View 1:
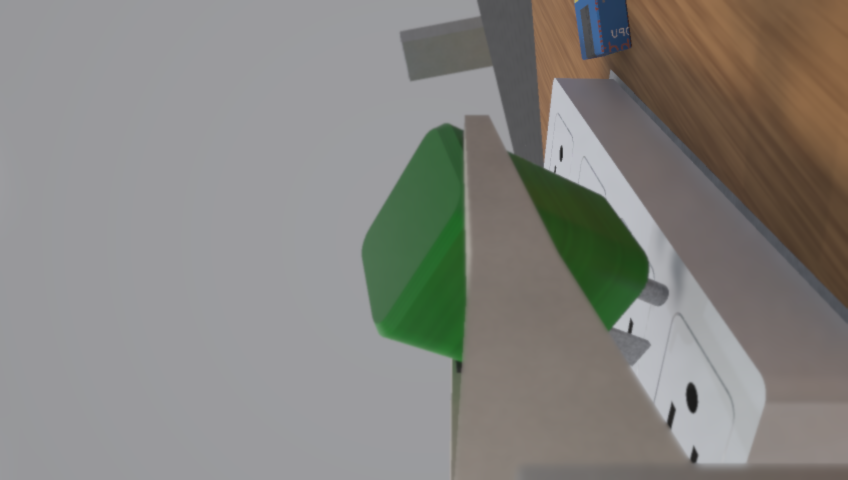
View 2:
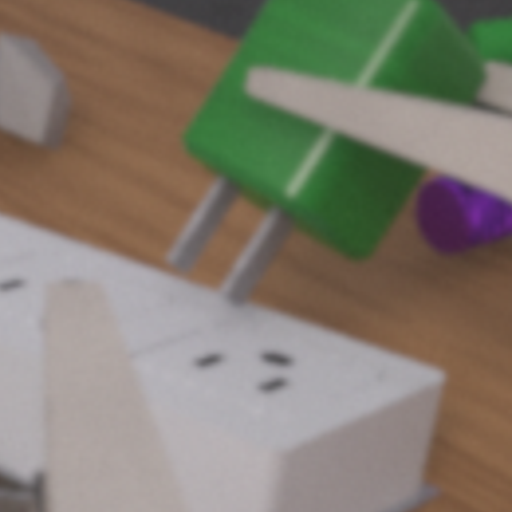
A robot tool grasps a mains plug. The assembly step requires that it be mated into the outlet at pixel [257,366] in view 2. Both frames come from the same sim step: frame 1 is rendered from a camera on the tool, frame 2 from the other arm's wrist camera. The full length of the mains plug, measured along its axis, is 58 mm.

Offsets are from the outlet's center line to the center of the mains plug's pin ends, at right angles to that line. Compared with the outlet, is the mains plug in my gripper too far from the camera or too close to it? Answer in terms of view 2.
It's too far from the camera.
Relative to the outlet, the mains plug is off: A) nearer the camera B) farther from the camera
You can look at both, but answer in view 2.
B
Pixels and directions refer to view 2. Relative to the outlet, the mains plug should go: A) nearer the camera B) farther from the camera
A
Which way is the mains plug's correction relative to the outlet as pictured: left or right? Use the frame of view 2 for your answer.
Right
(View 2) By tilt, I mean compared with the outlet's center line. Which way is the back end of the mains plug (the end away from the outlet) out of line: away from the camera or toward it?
Away from the camera
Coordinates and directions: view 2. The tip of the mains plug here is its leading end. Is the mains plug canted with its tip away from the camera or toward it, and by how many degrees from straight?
Tip toward the camera, 19°
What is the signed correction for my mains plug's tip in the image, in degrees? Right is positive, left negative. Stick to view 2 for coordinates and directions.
23°
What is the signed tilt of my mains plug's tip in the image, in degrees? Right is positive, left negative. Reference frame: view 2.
-23°
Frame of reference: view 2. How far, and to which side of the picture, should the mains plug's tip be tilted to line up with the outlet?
23° to the right
